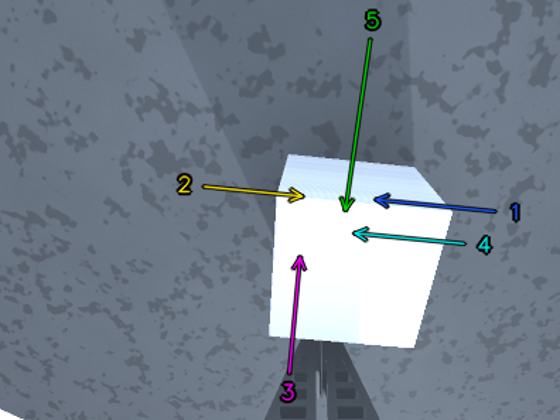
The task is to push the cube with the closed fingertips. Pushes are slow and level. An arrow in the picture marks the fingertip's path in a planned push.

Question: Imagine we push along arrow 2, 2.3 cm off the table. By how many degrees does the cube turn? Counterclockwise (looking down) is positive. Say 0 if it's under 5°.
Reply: -16
